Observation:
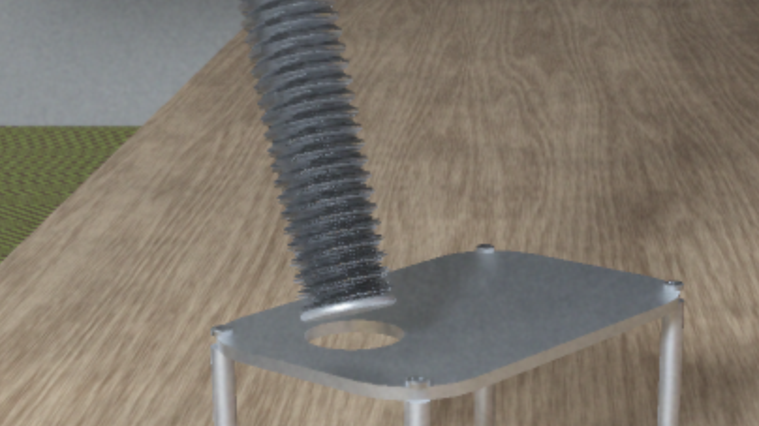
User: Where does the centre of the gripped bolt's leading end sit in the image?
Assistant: (349, 312)

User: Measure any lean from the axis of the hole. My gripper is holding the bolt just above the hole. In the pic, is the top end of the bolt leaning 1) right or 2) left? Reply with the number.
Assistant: 2

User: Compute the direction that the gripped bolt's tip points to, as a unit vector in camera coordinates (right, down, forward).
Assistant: [0.20, 0.98, 0.02]

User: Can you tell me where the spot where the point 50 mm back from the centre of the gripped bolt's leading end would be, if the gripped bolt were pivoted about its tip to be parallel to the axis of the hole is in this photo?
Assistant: (343, 57)

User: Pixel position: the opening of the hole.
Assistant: (354, 334)

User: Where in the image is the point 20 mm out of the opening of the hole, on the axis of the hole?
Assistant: (352, 240)

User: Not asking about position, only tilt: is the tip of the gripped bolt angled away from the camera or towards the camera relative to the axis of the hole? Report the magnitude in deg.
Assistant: Towards, 19°

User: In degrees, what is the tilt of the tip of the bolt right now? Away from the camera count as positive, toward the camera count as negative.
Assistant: -19°

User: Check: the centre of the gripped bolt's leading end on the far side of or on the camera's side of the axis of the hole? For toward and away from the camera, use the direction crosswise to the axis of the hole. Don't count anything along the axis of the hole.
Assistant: Camera's side

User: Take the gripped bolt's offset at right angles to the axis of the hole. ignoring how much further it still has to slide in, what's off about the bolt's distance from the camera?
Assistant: it's too close

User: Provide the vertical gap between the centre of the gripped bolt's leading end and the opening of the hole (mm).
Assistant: 9 mm

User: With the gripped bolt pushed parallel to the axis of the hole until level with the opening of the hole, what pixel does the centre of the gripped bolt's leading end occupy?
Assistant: (350, 357)
